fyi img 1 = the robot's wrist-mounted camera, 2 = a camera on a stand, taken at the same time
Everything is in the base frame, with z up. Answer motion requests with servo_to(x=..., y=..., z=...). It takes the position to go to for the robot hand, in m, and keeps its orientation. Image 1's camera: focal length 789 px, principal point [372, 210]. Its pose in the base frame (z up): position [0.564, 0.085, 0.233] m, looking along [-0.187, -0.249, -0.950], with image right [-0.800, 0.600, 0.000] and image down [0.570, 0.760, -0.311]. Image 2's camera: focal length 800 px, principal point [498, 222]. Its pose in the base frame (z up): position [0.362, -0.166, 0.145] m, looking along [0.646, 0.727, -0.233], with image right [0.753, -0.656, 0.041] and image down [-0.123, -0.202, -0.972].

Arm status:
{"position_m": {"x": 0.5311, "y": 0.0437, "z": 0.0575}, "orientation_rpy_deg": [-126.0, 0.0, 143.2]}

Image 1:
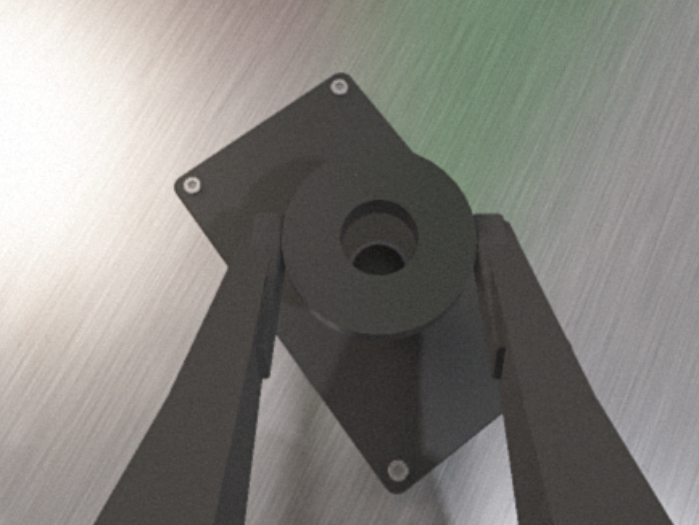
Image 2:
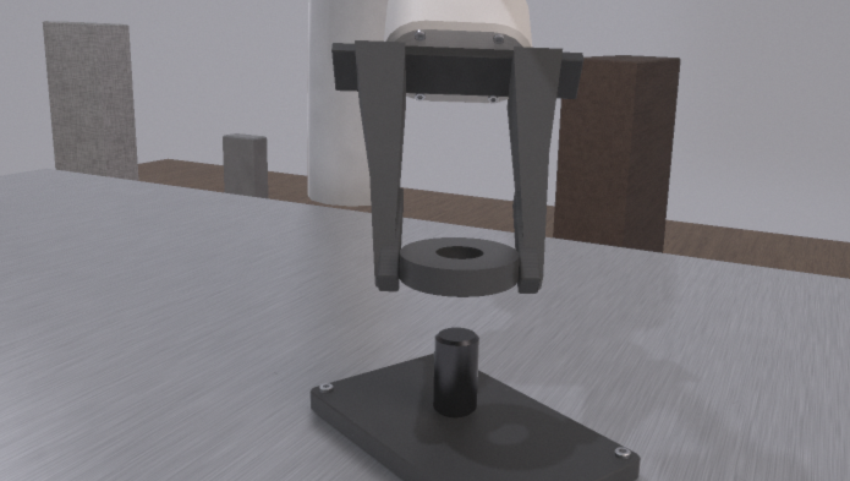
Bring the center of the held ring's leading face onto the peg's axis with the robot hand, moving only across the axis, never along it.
servo_to(x=0.5309, y=0.0435, z=0.0575)
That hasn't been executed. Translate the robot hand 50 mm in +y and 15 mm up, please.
servo_to(x=0.5311, y=0.0937, z=0.0725)
